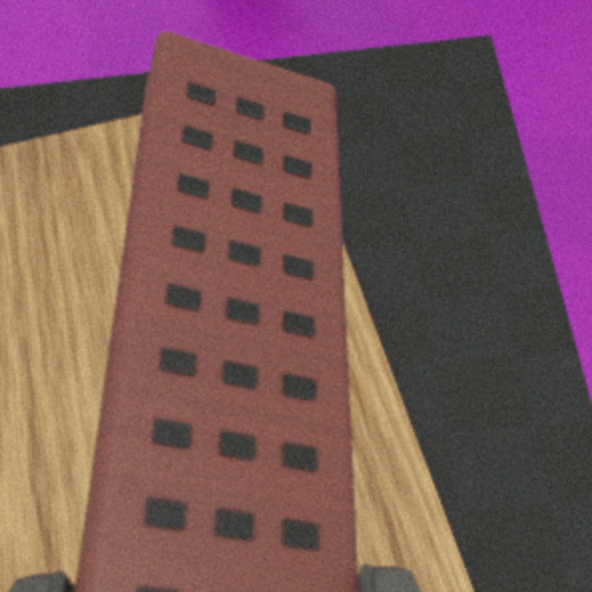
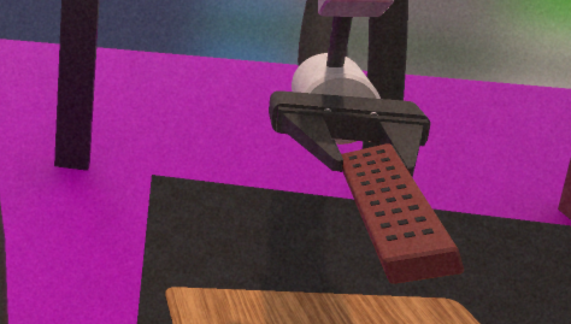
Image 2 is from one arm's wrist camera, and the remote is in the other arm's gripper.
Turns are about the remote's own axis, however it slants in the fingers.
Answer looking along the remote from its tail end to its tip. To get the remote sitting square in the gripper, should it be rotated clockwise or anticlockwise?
Anticlockwise
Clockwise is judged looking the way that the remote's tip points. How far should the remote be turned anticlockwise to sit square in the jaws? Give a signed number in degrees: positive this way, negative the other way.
+21
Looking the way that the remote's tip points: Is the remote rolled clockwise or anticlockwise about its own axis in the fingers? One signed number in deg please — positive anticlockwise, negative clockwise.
-21
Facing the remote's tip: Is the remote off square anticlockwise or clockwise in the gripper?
Anticlockwise
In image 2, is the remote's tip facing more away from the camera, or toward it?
Toward
